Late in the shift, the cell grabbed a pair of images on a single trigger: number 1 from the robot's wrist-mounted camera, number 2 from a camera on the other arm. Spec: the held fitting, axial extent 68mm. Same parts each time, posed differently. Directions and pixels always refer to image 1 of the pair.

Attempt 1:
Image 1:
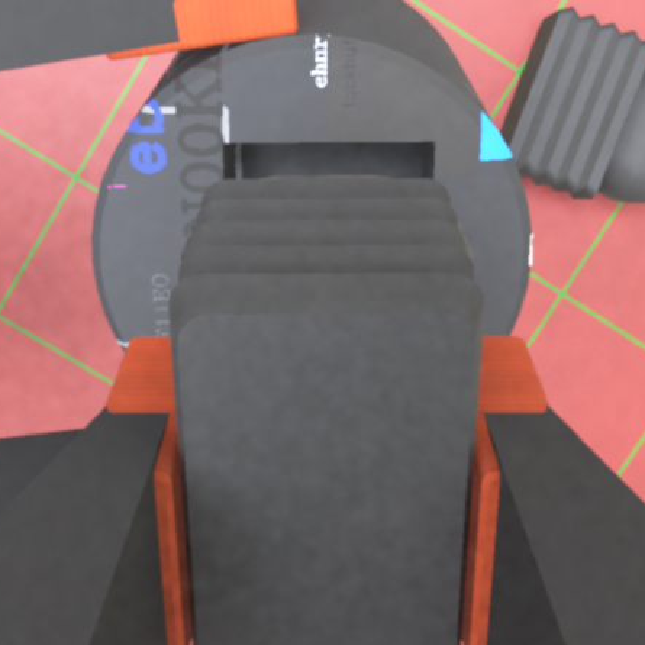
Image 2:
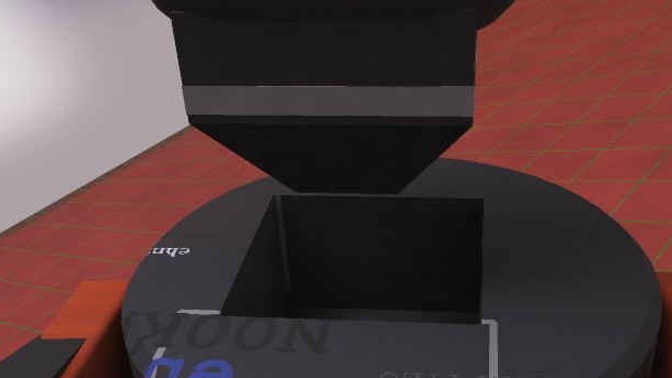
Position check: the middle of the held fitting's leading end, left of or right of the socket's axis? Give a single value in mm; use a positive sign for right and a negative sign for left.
-0.4
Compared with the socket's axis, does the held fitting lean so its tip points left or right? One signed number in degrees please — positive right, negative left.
0
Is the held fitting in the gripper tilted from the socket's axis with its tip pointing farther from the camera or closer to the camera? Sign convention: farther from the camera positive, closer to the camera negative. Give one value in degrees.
0
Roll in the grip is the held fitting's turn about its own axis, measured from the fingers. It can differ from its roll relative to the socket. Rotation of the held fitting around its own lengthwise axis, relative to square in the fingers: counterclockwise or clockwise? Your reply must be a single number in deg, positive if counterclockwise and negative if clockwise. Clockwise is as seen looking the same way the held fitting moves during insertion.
0
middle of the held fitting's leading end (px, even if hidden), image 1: (326, 267)

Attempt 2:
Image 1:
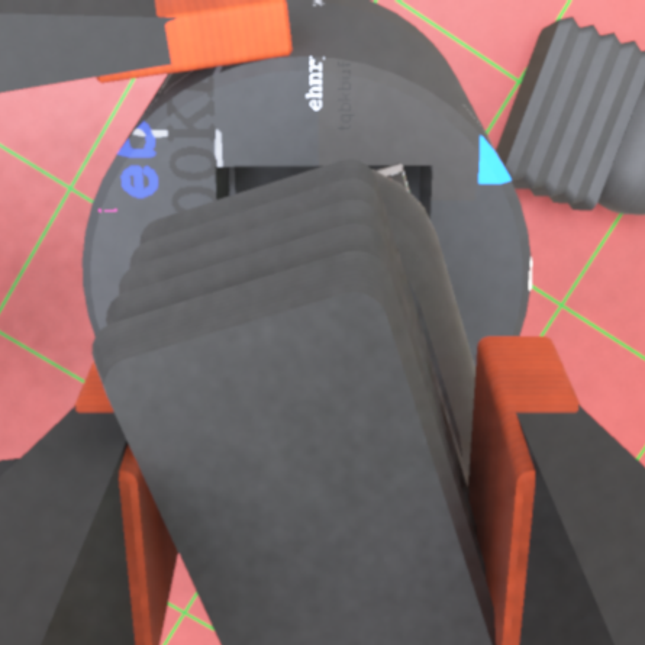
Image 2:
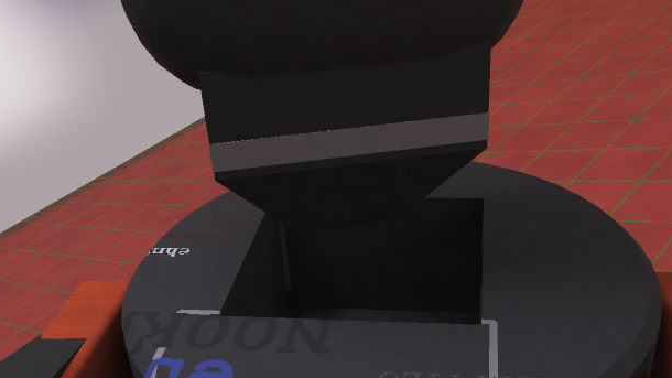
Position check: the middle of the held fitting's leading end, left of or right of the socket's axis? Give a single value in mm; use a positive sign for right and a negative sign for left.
0.1
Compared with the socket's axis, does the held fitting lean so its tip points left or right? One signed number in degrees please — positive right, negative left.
0
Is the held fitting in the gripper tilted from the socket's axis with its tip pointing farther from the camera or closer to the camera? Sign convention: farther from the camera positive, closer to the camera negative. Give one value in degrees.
0
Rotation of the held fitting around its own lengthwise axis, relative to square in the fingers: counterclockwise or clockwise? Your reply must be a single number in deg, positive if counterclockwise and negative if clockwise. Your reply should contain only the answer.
18
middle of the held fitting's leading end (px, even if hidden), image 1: (324, 267)
